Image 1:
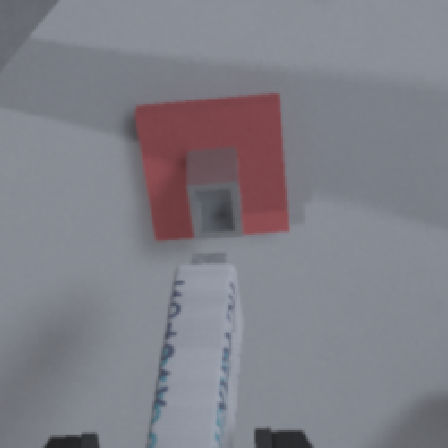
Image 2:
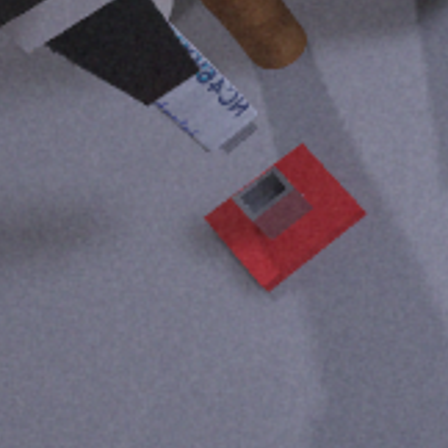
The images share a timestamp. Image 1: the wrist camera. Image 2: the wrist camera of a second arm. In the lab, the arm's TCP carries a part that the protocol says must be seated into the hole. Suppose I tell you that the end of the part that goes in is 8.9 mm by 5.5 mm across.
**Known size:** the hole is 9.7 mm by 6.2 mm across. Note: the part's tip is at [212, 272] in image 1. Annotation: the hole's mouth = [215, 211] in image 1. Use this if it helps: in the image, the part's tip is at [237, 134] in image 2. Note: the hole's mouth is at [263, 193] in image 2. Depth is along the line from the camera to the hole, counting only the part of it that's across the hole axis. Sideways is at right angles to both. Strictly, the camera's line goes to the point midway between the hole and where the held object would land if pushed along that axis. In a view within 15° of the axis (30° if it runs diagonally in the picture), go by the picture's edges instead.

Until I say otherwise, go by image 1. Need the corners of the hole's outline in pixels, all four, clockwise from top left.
[195, 191], [230, 188], [234, 230], [201, 233]
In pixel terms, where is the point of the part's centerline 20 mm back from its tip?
[200, 372]
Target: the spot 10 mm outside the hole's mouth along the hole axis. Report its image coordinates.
[216, 247]
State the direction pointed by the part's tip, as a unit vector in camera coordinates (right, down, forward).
[0.13, -0.56, 0.82]
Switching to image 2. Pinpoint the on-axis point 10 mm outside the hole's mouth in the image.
[244, 173]
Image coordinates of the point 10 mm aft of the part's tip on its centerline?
[211, 110]
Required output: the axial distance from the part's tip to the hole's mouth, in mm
21.8
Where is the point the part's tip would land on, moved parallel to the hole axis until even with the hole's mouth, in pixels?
[279, 179]
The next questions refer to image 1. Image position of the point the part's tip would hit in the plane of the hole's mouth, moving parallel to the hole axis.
[211, 189]
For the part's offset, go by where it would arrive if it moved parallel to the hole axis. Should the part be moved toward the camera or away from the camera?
away from the camera
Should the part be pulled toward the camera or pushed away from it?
pushed
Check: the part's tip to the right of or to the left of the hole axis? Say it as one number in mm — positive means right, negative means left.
-0.7
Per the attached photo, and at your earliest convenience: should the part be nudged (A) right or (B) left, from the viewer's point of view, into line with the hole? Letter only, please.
A
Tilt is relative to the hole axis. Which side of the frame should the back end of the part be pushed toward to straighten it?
Right
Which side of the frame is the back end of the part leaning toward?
Left
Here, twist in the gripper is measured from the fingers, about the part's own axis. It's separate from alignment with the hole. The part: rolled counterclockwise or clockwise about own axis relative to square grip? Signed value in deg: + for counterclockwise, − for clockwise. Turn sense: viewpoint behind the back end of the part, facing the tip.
4
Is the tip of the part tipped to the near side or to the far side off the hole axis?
Near side
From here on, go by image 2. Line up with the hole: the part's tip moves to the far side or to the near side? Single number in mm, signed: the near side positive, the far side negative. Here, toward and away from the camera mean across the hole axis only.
0.1
